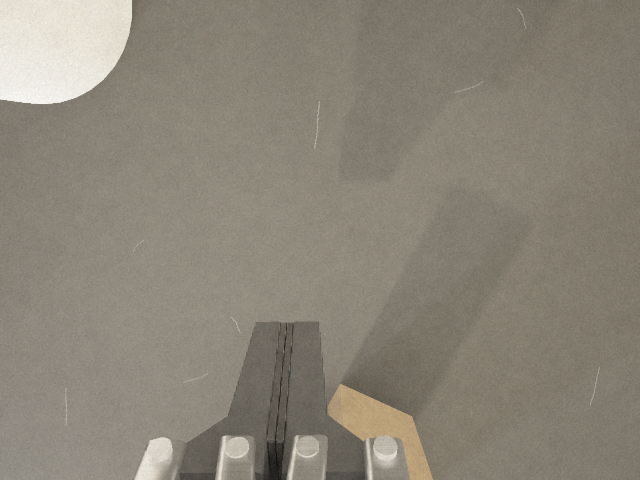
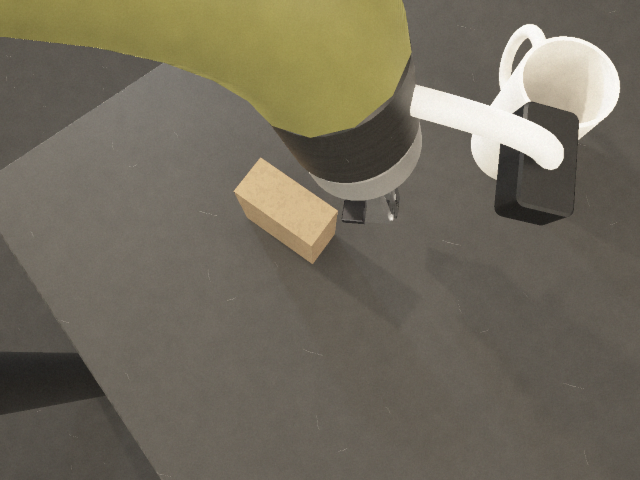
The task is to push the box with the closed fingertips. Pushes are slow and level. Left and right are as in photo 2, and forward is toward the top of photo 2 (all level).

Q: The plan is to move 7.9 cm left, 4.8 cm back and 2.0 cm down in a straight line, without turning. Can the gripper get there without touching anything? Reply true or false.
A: false
